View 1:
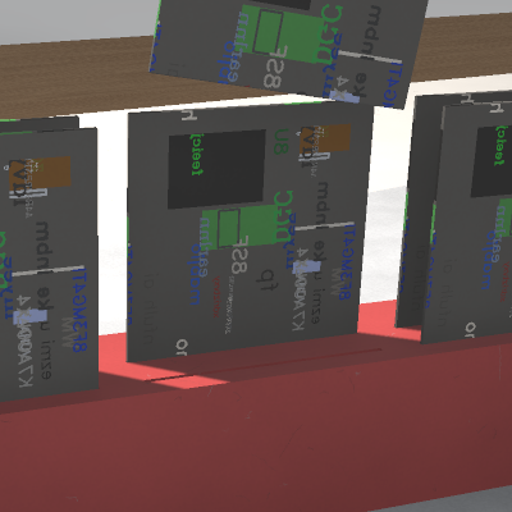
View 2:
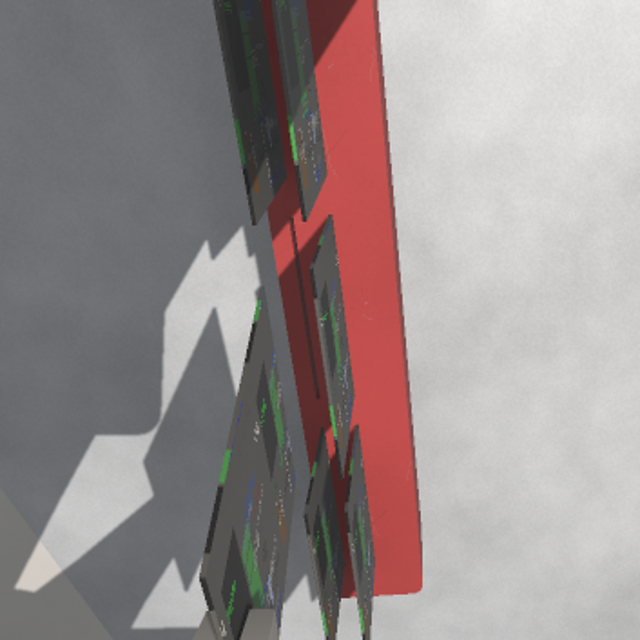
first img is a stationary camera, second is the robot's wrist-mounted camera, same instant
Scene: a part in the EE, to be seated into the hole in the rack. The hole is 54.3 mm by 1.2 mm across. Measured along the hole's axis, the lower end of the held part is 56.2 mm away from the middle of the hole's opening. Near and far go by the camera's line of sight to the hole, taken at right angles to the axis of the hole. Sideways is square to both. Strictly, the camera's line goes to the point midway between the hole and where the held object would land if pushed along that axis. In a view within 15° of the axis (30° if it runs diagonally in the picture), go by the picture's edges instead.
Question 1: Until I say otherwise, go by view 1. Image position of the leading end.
[280, 92]
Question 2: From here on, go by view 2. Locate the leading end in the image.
[279, 392]
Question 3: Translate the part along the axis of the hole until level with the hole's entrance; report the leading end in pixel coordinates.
[305, 313]
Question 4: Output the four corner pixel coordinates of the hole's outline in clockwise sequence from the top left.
[289, 221], [293, 220], [319, 395], [315, 396]
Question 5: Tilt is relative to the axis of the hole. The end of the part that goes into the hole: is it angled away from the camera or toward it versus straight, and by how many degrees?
Toward the camera, 8°
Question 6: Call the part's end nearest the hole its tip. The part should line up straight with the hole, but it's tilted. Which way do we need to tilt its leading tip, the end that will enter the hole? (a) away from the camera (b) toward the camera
a
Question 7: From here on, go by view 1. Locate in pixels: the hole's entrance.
[267, 364]
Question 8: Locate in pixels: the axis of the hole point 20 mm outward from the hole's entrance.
[271, 272]
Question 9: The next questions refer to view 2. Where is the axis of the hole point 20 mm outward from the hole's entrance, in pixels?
[297, 338]
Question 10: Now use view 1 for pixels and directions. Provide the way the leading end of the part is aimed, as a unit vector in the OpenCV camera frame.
[-0.17, 0.94, 0.30]
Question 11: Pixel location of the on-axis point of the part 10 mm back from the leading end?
[291, 38]
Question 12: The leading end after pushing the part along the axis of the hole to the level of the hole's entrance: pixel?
[267, 364]
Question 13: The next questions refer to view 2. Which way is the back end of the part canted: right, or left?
It's canted right.
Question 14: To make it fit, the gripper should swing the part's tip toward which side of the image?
Right
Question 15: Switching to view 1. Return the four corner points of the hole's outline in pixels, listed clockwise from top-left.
[148, 379], [375, 348], [378, 350], [150, 381]
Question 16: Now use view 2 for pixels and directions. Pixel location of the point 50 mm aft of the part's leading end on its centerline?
[258, 539]
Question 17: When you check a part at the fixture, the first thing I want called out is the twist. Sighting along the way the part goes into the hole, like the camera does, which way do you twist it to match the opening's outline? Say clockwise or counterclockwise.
counterclockwise
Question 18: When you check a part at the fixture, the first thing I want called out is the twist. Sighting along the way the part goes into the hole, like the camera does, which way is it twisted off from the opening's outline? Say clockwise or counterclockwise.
clockwise
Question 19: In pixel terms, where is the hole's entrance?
[305, 313]
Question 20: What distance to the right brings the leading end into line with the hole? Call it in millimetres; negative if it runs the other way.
0.0
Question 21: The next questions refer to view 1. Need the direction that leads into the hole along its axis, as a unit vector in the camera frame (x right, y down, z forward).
[-0.02, 0.92, 0.39]
